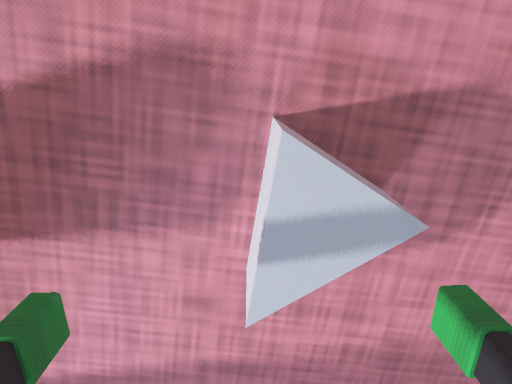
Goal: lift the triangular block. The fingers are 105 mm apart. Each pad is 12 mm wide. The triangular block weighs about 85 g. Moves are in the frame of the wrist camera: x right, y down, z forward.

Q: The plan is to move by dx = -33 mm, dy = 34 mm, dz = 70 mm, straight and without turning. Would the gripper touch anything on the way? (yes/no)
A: no

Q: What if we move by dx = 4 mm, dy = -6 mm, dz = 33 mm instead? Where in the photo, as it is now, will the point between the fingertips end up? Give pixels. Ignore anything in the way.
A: (264, 262)

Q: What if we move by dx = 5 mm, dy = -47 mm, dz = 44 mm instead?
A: (264, 162)
